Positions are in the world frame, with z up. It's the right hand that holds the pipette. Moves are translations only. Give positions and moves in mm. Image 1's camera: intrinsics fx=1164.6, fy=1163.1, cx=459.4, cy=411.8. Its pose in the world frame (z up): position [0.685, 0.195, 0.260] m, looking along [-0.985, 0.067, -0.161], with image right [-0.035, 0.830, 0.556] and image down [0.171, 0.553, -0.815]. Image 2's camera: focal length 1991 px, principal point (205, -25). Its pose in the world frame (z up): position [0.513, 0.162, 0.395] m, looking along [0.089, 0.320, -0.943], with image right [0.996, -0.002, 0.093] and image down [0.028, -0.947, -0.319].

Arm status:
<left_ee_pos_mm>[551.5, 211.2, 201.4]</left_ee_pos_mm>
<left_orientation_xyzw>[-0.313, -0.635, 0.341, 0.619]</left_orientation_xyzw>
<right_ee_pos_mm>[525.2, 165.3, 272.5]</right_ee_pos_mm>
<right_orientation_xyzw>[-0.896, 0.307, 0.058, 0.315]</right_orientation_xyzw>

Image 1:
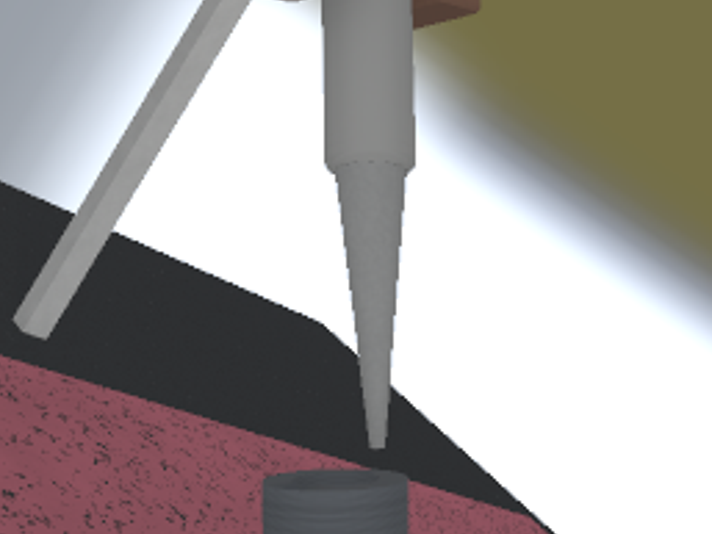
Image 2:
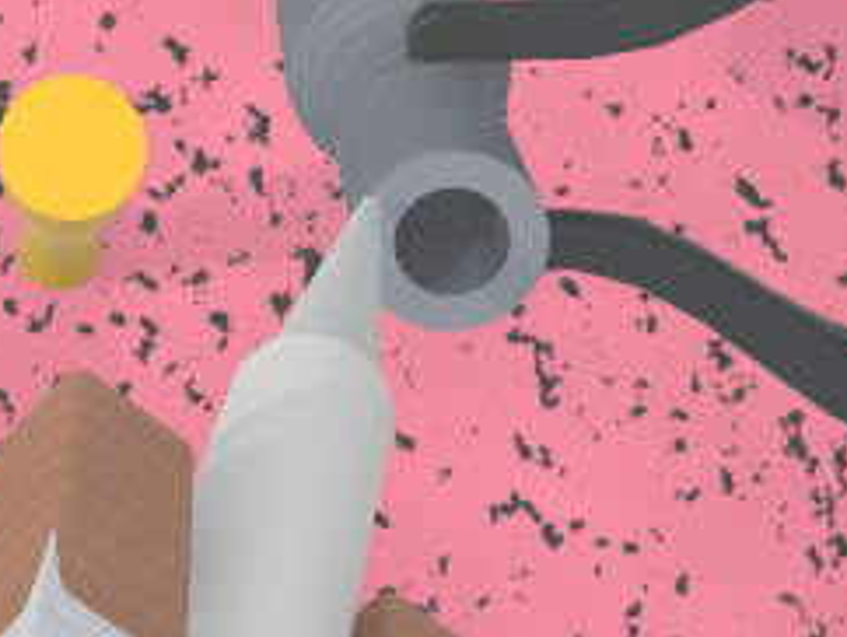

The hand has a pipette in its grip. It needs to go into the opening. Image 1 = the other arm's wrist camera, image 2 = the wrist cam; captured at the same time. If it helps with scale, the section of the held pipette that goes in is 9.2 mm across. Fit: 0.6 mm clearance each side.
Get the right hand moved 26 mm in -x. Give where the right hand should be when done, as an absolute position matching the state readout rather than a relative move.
[499.2, 165.3, 272.5]
